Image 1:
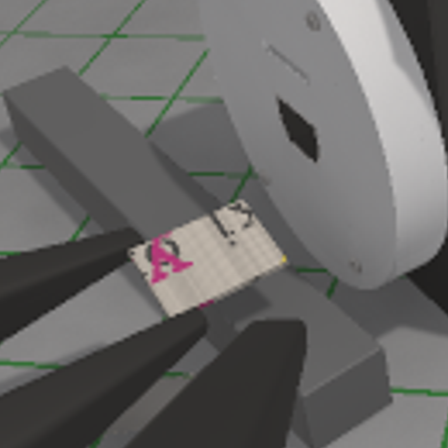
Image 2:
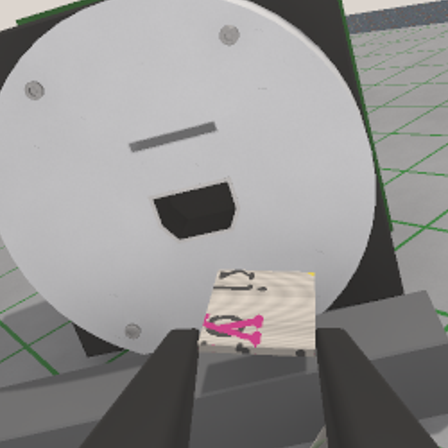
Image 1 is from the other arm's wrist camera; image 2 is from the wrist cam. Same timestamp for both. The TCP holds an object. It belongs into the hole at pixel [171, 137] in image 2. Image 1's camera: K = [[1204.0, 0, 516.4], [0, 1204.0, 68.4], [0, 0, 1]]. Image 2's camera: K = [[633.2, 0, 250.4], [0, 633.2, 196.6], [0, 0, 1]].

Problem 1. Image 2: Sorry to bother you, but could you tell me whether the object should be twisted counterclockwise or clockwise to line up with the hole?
Counterclockwise

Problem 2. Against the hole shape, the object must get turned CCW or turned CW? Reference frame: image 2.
CCW

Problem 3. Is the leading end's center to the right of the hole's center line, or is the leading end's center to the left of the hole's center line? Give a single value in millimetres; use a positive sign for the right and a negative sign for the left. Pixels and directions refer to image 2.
34.8

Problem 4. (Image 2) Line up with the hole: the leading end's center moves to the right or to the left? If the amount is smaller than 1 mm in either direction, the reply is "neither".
left

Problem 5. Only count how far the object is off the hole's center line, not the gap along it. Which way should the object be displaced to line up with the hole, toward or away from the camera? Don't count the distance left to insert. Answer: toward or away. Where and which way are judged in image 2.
toward
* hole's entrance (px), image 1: (285, 61)
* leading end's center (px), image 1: (264, 231)
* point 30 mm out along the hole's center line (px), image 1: (180, 104)
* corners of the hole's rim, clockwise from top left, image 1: (264, 40), (307, 75), (308, 84), (265, 48)
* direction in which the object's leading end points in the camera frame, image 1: [0.79, -0.36, 0.49]
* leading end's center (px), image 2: (266, 274)
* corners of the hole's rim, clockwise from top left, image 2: (128, 144), (213, 122), (216, 131), (131, 153)
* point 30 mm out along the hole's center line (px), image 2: (144, 176)
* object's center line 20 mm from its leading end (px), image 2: (260, 318)
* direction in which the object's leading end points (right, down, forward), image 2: [0.09, -0.37, 0.92]
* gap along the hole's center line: 22.2 mm
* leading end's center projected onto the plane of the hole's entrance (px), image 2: (271, 235)
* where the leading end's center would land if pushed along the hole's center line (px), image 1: (338, 196)
